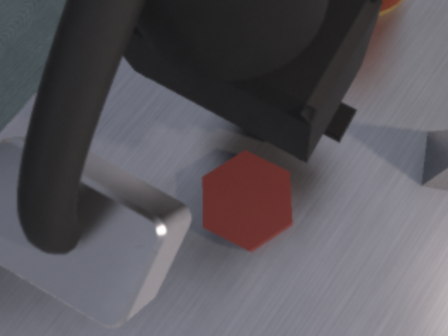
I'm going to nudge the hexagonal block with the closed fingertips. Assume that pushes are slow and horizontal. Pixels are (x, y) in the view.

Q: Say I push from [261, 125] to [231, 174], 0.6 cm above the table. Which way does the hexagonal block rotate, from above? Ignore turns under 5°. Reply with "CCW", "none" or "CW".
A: CCW

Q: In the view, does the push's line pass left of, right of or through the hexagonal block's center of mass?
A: Left of it

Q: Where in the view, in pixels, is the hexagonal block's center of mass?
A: [248, 201]

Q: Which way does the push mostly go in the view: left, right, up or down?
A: down
